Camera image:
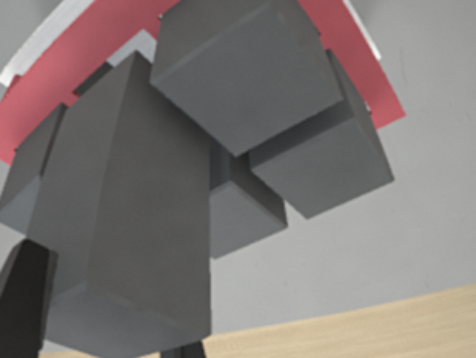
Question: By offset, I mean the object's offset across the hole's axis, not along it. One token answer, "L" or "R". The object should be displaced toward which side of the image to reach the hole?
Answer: R
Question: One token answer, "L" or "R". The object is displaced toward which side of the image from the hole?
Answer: L
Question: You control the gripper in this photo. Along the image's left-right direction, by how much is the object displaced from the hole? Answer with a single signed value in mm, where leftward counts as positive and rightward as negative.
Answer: +0.8 mm
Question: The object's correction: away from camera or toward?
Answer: Toward the camera.
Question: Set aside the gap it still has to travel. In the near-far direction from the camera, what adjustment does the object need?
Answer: Move it nearer the camera.
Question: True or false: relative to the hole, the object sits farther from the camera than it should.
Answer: True
